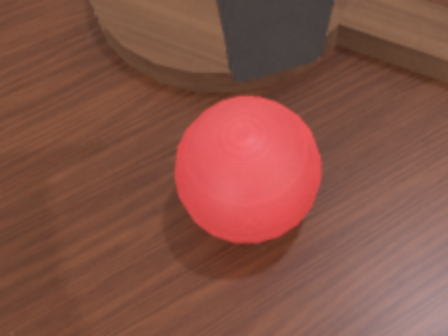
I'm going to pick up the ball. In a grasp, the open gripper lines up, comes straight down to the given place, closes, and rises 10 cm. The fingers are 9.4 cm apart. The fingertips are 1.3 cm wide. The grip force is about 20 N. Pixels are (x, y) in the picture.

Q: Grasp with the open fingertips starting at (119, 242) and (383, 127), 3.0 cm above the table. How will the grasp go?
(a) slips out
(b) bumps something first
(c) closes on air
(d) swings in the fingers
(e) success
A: e
